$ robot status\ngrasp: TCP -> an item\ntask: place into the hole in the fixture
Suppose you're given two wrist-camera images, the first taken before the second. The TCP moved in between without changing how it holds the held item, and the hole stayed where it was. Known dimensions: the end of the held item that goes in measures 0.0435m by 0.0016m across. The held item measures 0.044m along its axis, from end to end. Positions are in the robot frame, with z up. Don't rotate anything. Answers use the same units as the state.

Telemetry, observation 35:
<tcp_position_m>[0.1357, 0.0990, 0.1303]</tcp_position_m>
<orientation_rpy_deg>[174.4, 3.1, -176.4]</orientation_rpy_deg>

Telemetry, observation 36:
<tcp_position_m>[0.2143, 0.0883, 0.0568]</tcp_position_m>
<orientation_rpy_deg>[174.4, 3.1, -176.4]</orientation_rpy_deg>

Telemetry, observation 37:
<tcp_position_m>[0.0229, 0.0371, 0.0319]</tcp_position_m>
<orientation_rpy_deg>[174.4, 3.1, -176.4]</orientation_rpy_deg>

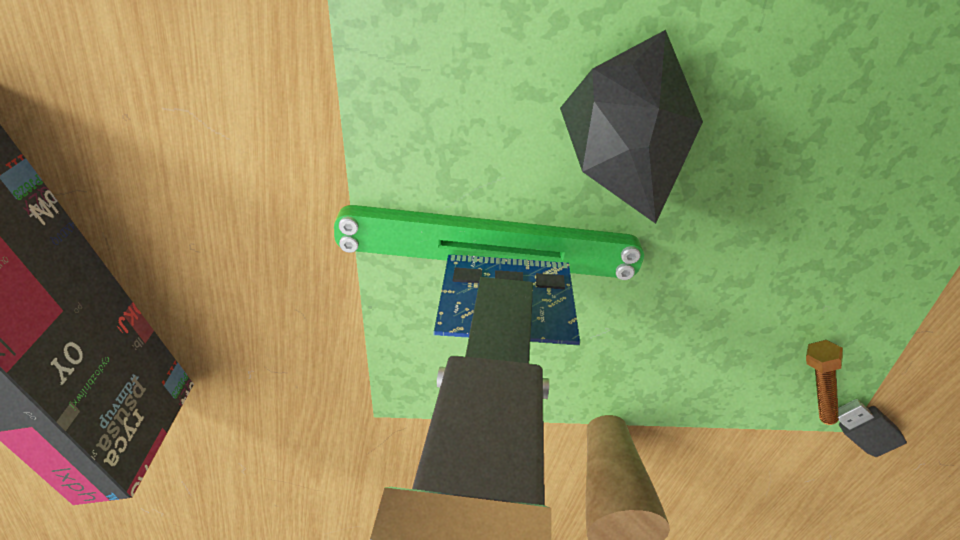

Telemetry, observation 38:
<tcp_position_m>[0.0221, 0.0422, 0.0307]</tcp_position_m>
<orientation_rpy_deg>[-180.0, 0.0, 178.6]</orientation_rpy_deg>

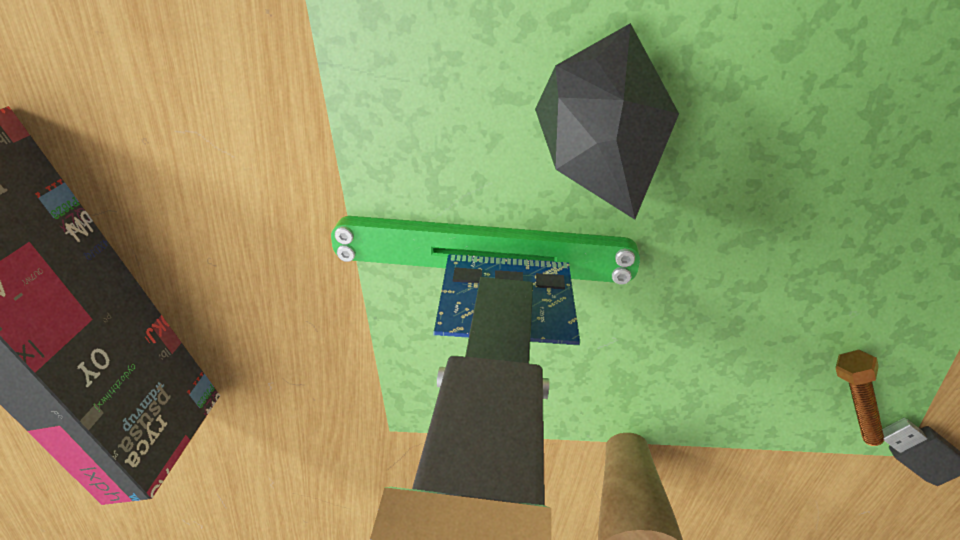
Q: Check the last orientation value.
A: [-180.0, 0.0, 178.6]
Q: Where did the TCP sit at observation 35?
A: [0.1357, 0.0990, 0.1303]
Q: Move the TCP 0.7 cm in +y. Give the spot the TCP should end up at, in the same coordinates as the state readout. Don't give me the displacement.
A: [0.0221, 0.0492, 0.0307]
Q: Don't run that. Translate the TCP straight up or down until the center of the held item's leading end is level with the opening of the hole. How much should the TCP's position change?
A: [0.0000, 0.0000, -0.0013]
